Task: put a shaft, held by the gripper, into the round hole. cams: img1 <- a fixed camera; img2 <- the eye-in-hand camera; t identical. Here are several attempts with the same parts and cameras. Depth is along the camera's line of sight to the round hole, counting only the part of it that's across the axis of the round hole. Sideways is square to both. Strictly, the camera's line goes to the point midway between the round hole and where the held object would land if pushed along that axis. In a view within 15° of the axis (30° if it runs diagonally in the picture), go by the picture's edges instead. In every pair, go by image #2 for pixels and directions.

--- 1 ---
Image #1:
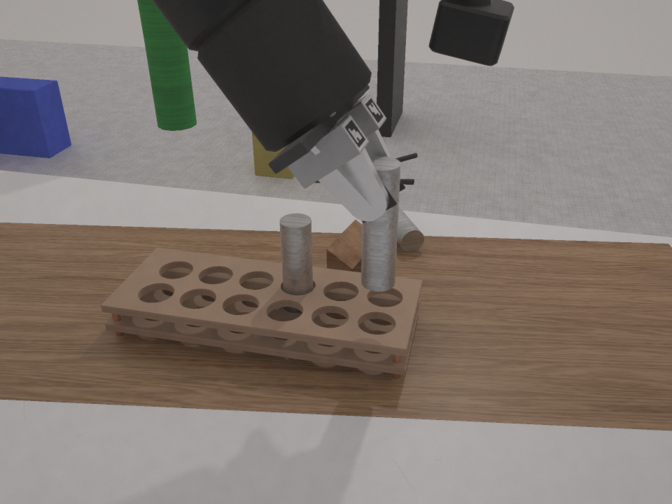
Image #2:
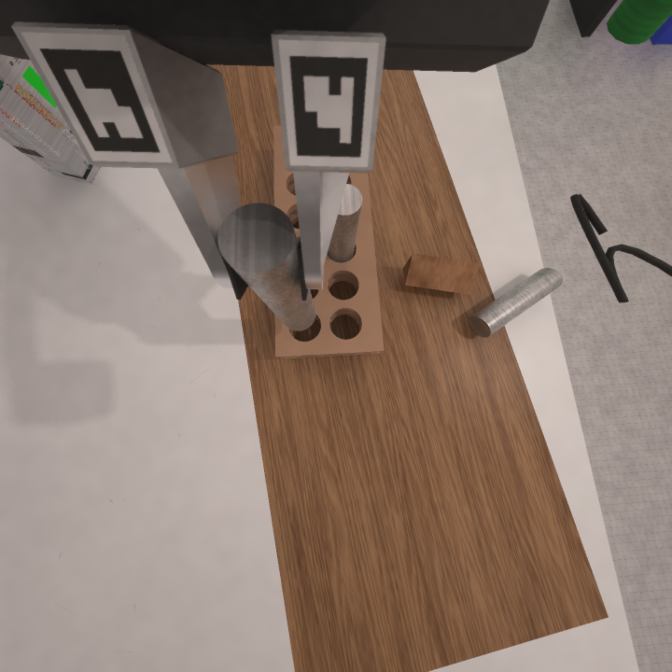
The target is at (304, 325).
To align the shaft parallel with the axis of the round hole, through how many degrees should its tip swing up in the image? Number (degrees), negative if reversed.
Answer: 0
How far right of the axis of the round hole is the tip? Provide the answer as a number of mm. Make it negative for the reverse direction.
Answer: 0.0
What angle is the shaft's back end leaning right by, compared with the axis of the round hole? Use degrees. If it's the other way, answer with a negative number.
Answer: 0
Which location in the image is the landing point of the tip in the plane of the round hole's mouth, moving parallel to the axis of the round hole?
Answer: (304, 325)

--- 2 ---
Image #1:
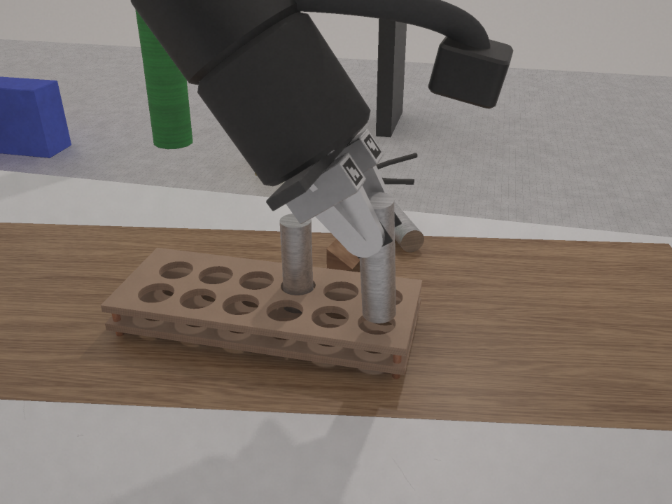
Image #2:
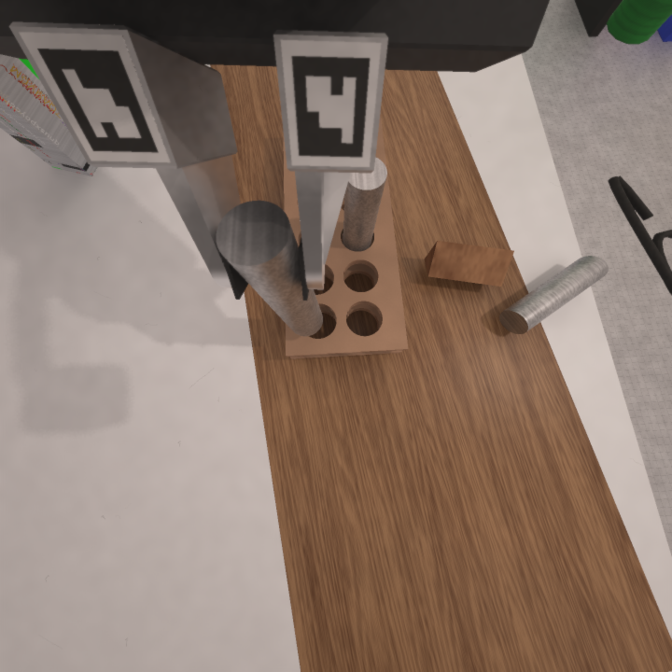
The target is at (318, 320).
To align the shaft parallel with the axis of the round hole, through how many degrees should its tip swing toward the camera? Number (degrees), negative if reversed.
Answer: -3
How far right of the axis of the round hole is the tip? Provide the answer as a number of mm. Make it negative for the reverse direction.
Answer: -6.6
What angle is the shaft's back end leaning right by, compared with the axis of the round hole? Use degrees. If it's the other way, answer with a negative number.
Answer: -2
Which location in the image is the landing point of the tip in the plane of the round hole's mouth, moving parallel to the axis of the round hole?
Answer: (308, 324)

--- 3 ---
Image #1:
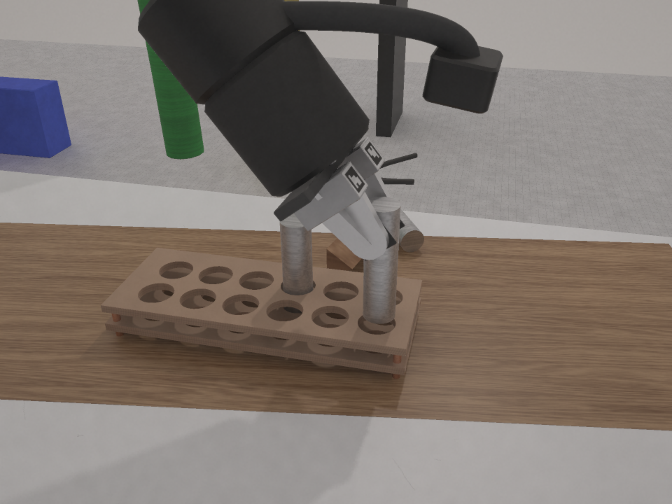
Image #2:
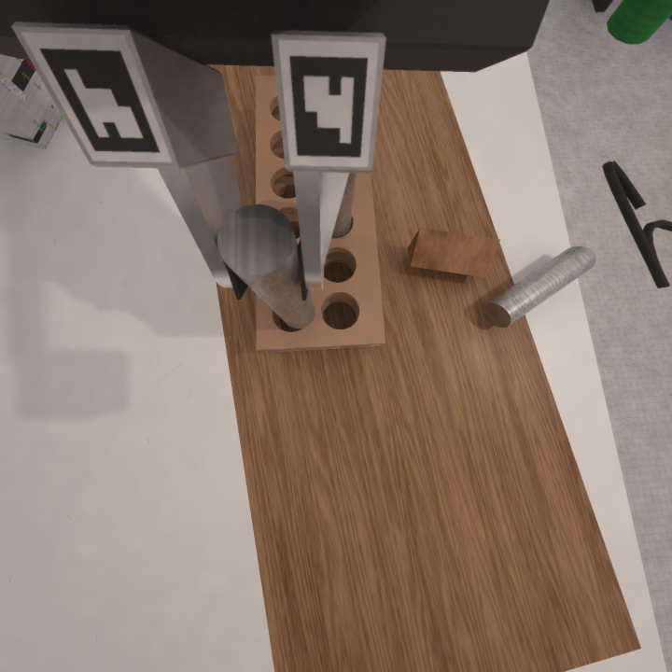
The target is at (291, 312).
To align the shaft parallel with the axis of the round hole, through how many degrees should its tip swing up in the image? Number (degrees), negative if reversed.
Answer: 0
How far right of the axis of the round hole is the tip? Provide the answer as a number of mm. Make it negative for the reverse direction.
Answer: 4.8
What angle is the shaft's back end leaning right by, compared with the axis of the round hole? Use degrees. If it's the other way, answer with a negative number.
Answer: 0
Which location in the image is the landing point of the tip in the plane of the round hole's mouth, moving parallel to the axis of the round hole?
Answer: (299, 313)

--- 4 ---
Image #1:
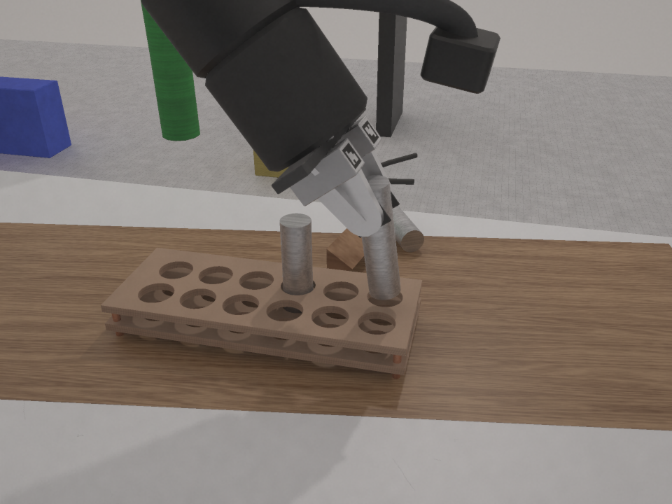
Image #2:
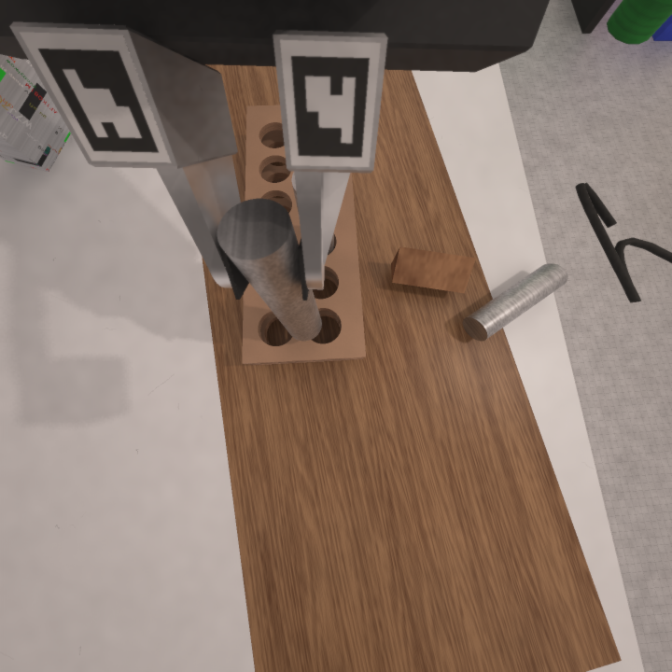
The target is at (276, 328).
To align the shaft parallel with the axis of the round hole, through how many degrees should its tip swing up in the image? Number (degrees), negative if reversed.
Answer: 7
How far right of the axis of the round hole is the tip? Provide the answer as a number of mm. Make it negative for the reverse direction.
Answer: 18.9
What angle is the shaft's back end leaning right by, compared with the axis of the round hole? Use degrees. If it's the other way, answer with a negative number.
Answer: -4
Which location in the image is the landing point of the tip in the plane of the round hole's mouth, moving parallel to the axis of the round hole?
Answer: (306, 328)

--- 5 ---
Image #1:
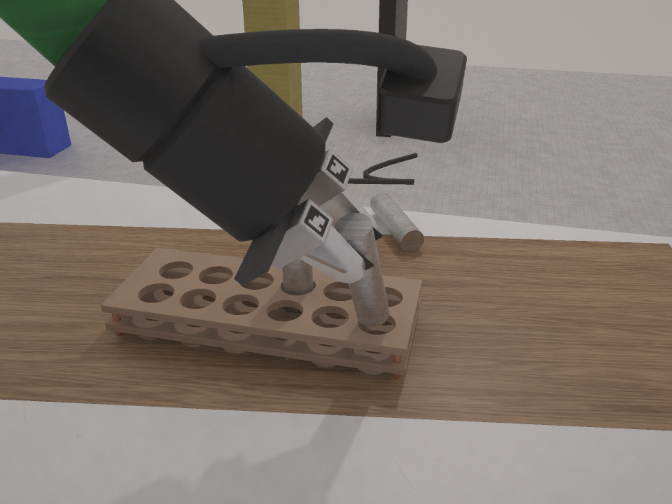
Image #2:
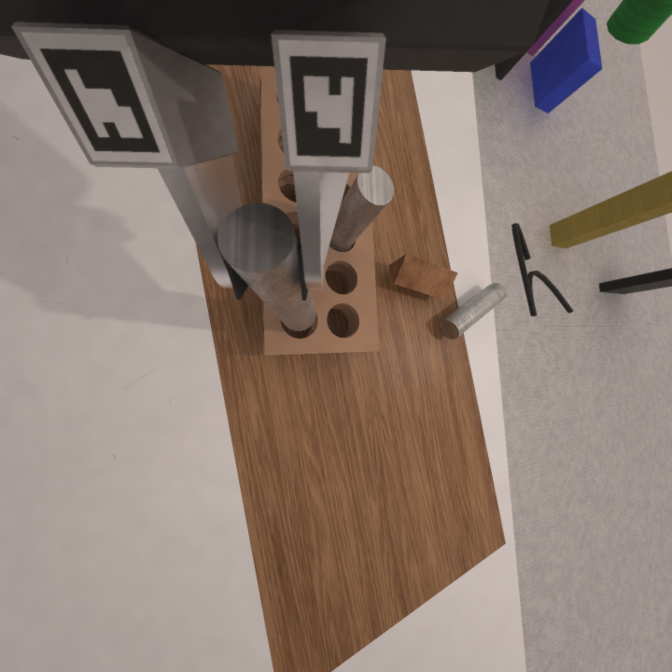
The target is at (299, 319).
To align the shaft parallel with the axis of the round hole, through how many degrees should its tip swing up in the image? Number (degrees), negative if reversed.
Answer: 5
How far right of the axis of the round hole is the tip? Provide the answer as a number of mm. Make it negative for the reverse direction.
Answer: -2.1
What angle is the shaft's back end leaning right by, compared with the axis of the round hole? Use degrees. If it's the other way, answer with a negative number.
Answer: -19
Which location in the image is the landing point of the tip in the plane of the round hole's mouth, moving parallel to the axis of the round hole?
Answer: (296, 316)

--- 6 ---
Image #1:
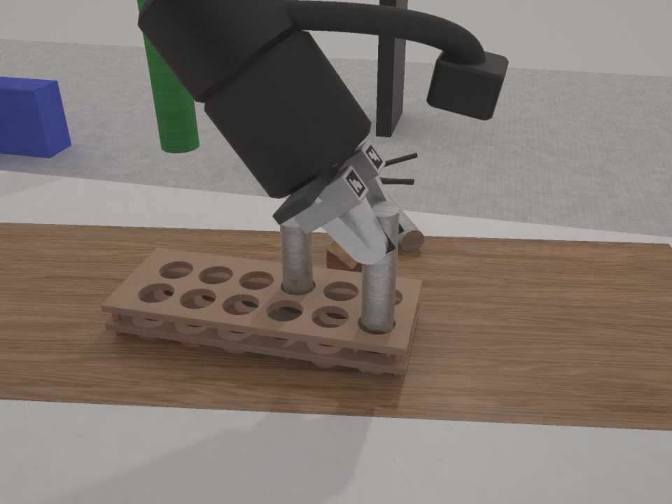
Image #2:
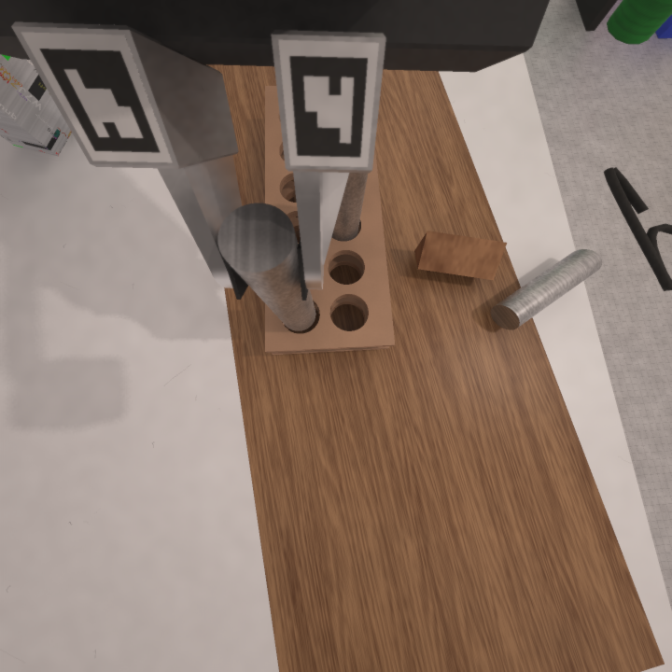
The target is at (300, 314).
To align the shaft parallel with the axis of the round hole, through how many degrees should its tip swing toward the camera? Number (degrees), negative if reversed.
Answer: 0
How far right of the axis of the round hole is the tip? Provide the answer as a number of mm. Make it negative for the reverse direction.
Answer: -0.8
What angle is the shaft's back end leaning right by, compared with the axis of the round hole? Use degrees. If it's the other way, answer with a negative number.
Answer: 0
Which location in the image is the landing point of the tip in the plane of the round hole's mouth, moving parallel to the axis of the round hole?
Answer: (299, 315)
